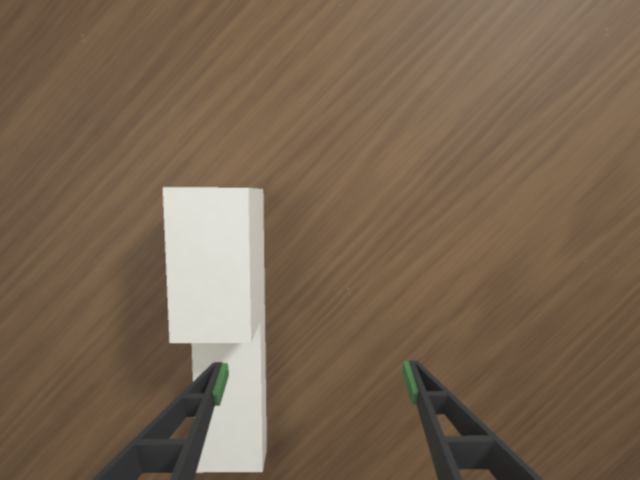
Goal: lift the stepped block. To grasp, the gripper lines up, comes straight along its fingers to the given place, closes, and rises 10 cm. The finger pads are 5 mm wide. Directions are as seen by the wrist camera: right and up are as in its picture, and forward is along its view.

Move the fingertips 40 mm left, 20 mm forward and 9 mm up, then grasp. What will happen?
It's held firmly, and lifts cleanly.

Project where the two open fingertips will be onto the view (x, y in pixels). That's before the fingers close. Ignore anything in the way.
(139, 328) and (290, 327)

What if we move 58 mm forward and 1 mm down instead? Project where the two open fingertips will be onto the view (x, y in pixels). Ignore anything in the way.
(256, 331) and (376, 330)

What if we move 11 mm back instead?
(220, 380) and (409, 378)
